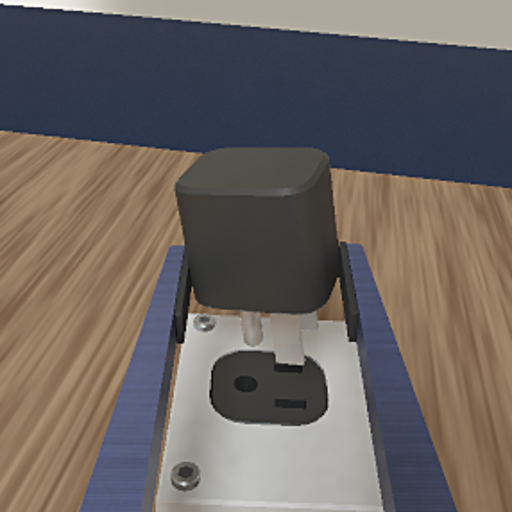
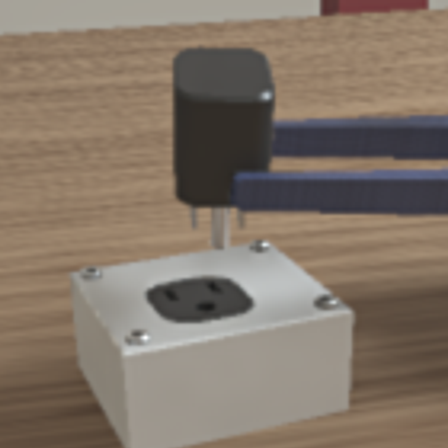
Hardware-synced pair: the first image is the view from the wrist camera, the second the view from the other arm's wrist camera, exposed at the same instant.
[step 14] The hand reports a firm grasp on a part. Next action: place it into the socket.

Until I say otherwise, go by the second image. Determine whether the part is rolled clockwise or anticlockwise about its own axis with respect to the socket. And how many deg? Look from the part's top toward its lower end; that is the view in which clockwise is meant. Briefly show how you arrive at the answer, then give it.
Across its lower end, its midline runs from (191, 234) to (244, 233)
Matched to the socket, that would run from (193, 238) to (242, 229)
So it's rolled about 18° clockwise
Answer: Clockwise, 18 degrees
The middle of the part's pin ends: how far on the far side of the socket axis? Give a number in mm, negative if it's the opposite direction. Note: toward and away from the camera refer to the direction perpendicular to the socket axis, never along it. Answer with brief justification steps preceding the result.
The second image: lower end at (218, 234), socket at (199, 298)
The first image: lower end at (277, 343), socket at (269, 384)
Let g be the gap along the axis, d the offset away from the second image's camera, and s the offset to the right in the second image
s ≈ 5.7 mm
In the second image it looks 17.1 mm out along the axis: 0.91 g + 0.41 d = 17.1
In the first image it looks 1.2 mm across the axis (right is positive): 0.96 d - 0.28 s = 1.2
Solving: g = 17.5 mm, d = 2.9 mm
Answer: 2.9
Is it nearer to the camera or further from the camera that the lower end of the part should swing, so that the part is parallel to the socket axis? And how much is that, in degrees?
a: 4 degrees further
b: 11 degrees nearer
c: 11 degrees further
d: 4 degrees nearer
b
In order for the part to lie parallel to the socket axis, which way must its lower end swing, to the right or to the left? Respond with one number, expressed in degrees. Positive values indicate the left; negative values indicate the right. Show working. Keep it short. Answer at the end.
Lower end at (218, 234)
30 mm back along its center line: (221, 129)
If it were straight, that would be at (215, 122)
The difference has a component of 5.3 px to the right
At about 3.98 px/mm, that's 5.3 / 3.98 = 1.3 mm
Its top leans asin(1.3 / 30) = 2° that way, so its lower end points to the left
Answer: -2
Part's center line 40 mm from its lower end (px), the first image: (254, 188)
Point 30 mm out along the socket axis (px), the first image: (277, 282)
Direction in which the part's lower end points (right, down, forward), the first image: [0.13, 0.94, 0.31]
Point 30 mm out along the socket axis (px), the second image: (195, 192)
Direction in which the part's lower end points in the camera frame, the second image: [-0.03, 0.77, 0.64]
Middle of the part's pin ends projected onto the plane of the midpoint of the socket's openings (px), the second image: (219, 293)
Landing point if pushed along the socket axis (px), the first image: (272, 403)
